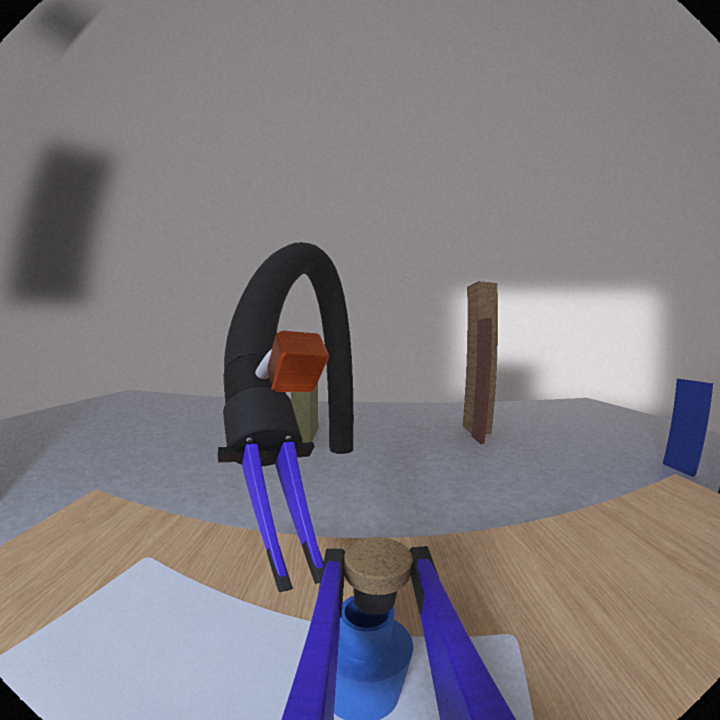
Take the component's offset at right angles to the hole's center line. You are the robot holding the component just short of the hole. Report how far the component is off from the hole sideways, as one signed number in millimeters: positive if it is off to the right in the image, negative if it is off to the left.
+3.4 mm
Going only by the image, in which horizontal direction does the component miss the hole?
Rightward
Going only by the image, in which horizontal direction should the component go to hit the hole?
Leftward
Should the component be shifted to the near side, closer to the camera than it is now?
Yes
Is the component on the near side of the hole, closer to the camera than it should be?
No
